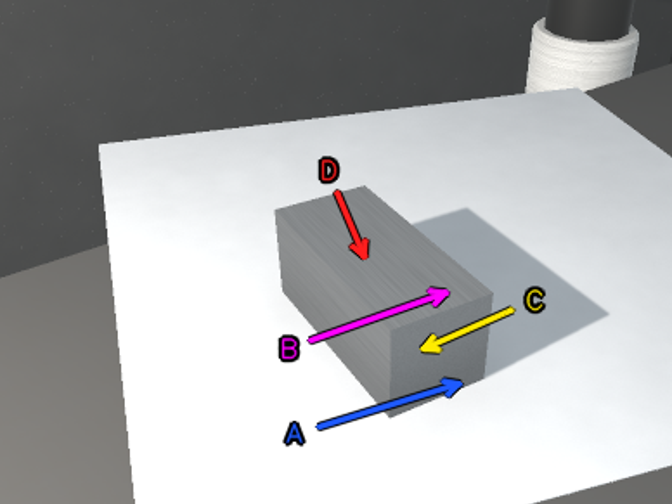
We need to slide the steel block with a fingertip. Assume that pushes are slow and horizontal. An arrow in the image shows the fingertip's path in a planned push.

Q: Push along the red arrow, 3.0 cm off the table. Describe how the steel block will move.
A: It slides along with almost no turn.
